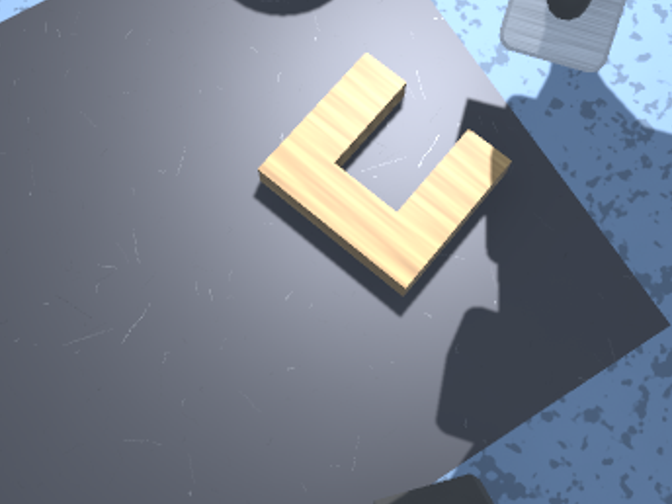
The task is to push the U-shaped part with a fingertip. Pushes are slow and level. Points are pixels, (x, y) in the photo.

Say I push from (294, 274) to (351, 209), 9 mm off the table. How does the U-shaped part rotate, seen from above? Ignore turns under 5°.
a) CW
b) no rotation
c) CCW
b
